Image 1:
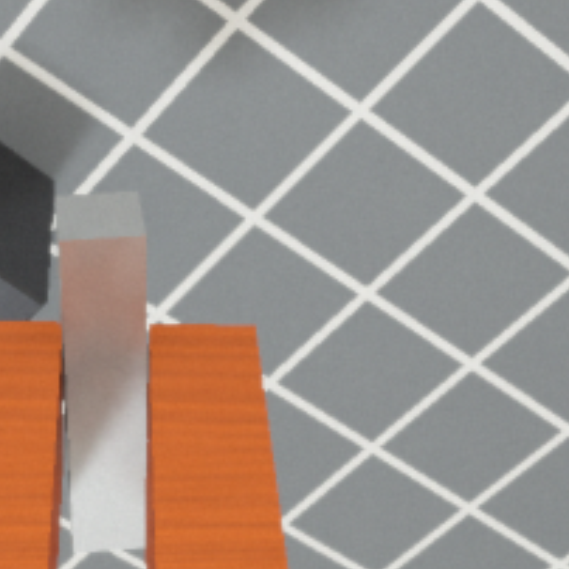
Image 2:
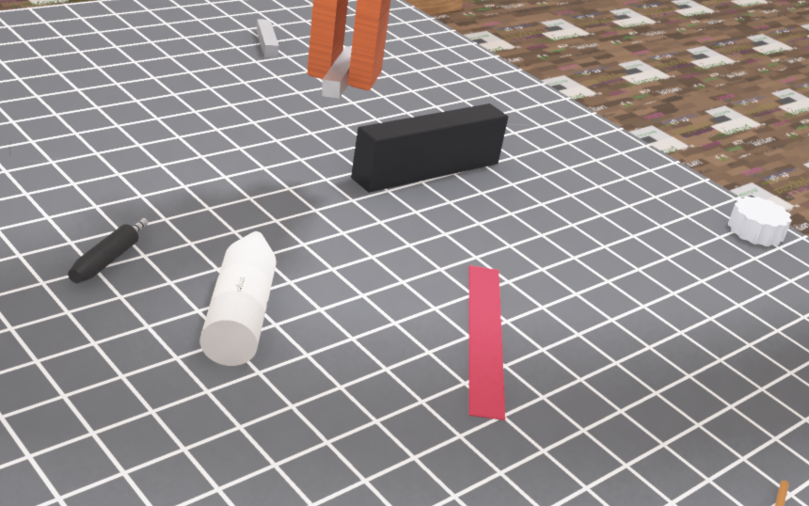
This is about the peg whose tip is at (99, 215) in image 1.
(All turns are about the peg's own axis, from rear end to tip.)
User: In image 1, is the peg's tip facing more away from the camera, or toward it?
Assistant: Toward
